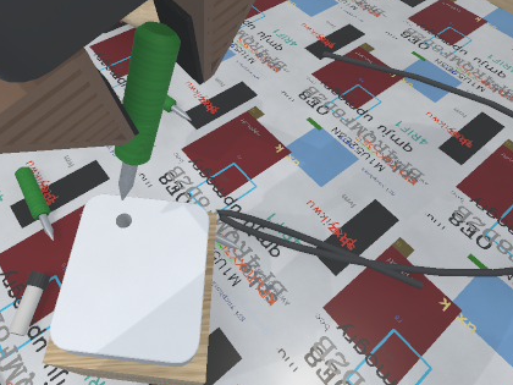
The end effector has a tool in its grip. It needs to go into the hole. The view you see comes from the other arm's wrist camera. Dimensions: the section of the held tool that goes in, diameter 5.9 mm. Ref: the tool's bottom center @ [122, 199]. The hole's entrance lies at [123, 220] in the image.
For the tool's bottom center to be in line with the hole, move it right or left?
left
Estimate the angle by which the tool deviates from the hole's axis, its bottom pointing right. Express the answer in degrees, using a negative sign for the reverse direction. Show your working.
Bottom at [122, 199]
50 mm back along its center line: [146, 91]
If it were straight, that would be at [101, 116]
The difference has a component of 52.0 px right
At about 3.31 px/mm, that's 52.0 / 3.31 = 15.7 mm
Its top leans asin(15.7 / 50) = 18° that way, so its bottom points left
Answer: -18
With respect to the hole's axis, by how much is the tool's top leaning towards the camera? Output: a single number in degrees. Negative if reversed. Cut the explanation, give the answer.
-12
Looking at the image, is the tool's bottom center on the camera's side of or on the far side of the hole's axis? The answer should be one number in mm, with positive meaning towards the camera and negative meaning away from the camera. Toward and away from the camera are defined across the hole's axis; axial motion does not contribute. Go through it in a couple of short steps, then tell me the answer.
Bottom at [122, 199], hole at [123, 220]
Gap along the axis ≈ 27.2 mm
Pushed straight in, it lands at [129, 227]
Its miss has a component of 8.0 px towards the camera
Scale that way ≈ 1.91 px/mm
Offset = 8.0 / 1.91 = 4.2 mm
Answer: +4.2
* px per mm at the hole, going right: 2.1
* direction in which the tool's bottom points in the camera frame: [-0.27, 0.72, 0.64]
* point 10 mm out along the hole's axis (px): [121, 211]
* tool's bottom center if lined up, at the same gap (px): [115, 192]
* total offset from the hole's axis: 4.5 mm
